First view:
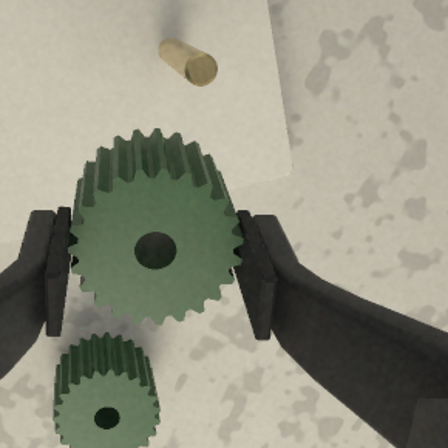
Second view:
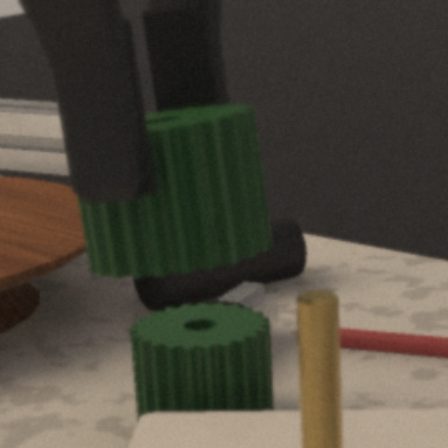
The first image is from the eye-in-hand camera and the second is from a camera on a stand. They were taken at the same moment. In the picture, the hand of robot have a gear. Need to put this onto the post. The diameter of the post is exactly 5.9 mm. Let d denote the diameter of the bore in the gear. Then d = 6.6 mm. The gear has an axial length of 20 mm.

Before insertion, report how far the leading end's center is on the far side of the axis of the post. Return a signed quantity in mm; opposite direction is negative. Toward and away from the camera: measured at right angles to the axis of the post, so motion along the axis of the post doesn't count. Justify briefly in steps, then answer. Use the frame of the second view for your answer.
Leading end at [180, 256], post at [317, 294]
Gap along the axis ≈ 1.9 mm
Pushed straight on, it lands at [181, 268]
Its miss has a component of 32.8 px to the far side
Scale that way ≈ 2.06 px/mm
Offset = 32.8 / 2.06 = 15.9 mm
So: +15.9

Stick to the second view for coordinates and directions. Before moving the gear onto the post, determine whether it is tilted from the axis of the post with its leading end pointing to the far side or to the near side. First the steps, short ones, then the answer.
If it were straight, the gear would be seen about 74° from end-on
It's seen about 80° from end-on
Its rear end leans 80 - 74 = 6° to the far side, so its leading end points to the near side
So: Near side

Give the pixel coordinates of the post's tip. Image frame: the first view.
[201, 69]

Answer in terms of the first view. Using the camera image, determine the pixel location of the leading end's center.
[150, 200]

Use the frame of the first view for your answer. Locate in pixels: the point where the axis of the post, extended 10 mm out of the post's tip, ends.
[212, 76]

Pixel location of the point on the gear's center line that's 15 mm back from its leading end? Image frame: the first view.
[154, 236]

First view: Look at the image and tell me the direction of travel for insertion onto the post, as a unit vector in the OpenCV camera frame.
[-0.07, -0.29, 0.96]

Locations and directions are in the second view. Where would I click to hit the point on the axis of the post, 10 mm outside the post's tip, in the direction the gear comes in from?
[314, 224]

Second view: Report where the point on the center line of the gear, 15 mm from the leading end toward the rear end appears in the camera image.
[165, 155]

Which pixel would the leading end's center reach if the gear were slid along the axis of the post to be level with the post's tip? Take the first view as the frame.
[149, 197]

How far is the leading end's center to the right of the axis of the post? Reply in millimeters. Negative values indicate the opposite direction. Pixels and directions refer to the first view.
-9.1
